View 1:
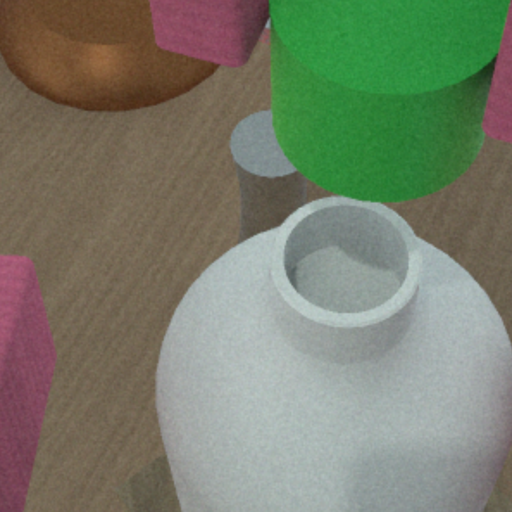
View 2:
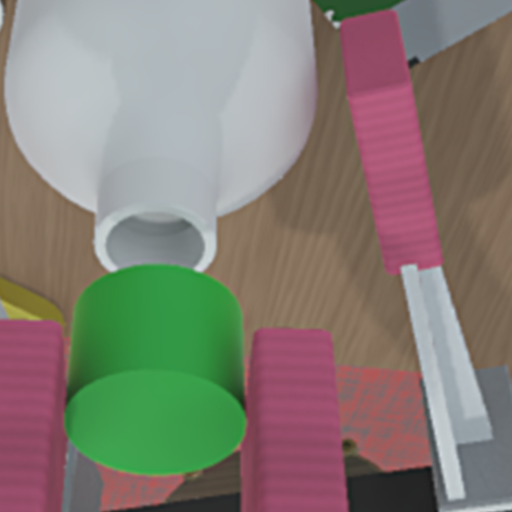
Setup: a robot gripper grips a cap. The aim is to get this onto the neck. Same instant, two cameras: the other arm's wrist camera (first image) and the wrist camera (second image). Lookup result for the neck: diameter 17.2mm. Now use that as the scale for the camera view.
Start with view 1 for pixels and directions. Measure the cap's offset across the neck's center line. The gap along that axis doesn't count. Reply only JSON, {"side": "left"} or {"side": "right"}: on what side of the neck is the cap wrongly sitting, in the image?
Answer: {"side": "right"}
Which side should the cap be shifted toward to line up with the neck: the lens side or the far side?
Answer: the lens side
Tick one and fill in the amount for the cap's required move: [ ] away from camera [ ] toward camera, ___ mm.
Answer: Toward camera, 5.8 mm
